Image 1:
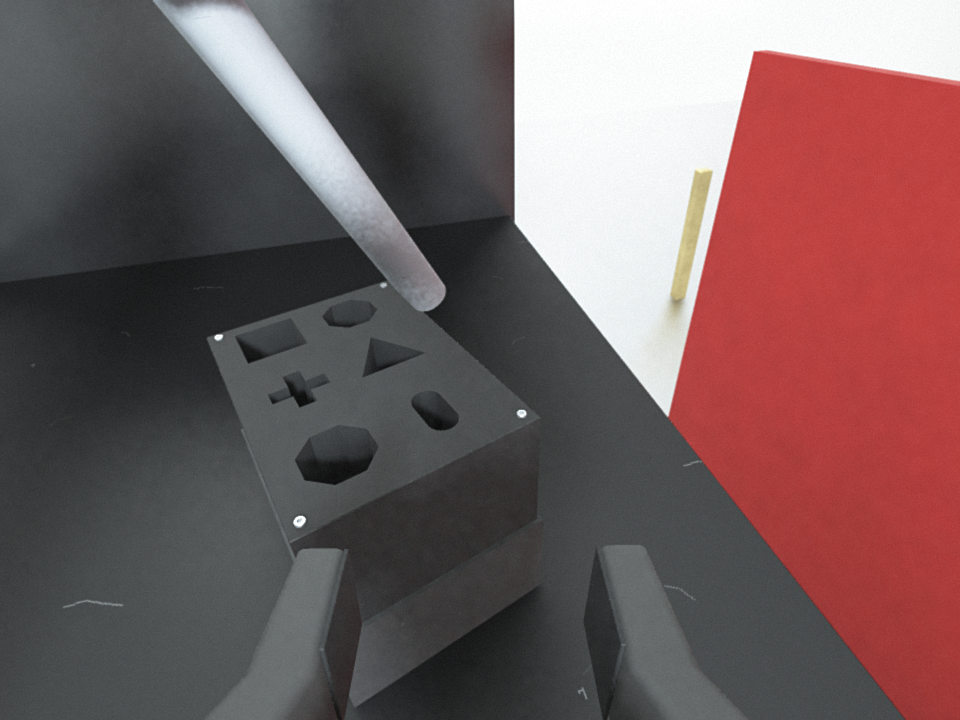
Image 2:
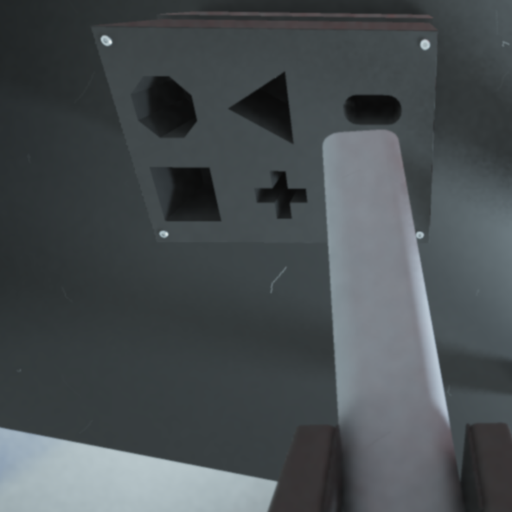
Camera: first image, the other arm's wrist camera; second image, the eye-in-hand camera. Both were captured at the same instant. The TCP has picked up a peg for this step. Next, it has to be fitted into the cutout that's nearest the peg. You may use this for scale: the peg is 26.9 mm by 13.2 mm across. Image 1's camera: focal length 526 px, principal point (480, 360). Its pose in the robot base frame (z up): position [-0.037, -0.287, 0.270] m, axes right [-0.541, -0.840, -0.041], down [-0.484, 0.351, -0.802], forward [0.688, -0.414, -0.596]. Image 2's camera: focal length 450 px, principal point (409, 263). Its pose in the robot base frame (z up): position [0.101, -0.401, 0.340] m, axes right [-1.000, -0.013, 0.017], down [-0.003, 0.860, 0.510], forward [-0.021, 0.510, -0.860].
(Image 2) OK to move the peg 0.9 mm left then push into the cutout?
Not yet. That move goes the wrong way. Swing the peg's back end 7.2° left and 28.1° up in the image, pivoting on its tip. Shift the peg 0.9 mm right. Then guide it straight in.
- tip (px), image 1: (418, 285)
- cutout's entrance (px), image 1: (434, 409)
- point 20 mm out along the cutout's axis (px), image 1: (429, 372)
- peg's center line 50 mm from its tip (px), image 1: (336, 180)
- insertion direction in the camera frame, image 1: [0.04, 0.80, 0.60]
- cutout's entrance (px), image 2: (372, 110)
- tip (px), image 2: (361, 145)
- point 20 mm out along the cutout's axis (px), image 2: (370, 120)
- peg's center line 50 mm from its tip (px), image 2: (375, 265)
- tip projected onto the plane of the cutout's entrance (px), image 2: (370, 109)
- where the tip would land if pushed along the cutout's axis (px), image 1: (433, 408)

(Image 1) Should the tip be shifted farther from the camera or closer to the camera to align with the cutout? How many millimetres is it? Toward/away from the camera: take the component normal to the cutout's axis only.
closer, 0.9 mm
